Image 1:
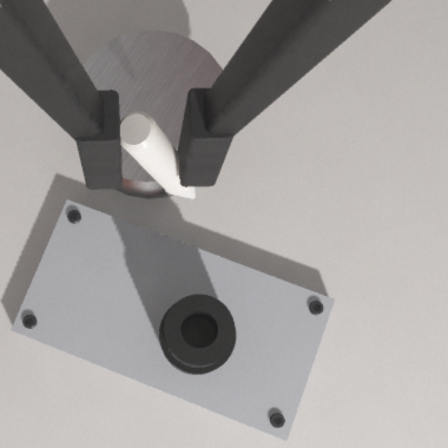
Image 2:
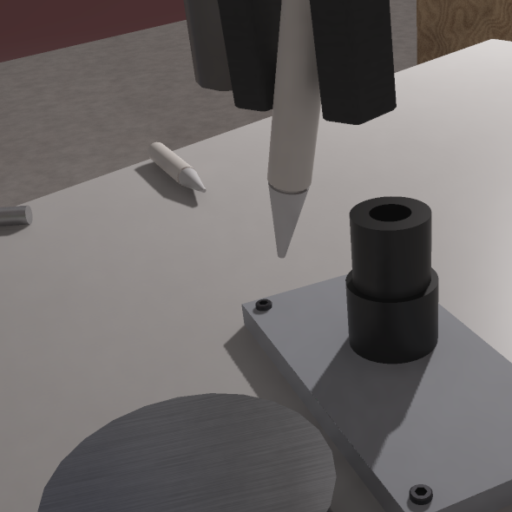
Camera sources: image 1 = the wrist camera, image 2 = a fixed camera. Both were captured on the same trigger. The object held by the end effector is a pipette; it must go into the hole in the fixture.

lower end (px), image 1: [192, 196]
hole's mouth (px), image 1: [199, 329]
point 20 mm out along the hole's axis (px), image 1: [201, 323]
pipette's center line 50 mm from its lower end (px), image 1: [149, 146]
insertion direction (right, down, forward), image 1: [0.04, 0.21, 0.98]
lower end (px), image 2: [281, 255]
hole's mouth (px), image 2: [390, 212]
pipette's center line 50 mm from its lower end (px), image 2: [303, 40]
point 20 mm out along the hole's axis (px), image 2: [388, 139]
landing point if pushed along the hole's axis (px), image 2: [283, 273]
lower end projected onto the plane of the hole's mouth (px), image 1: [192, 200]
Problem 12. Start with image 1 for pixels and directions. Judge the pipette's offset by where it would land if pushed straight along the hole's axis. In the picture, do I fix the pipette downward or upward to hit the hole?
Fix it downward in the picture.
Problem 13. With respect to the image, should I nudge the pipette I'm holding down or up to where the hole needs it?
down
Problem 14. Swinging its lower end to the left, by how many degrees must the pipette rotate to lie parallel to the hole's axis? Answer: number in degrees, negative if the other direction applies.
14
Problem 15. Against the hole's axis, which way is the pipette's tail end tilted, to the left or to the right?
left
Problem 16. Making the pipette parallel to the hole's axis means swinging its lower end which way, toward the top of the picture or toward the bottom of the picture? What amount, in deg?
down, 1°
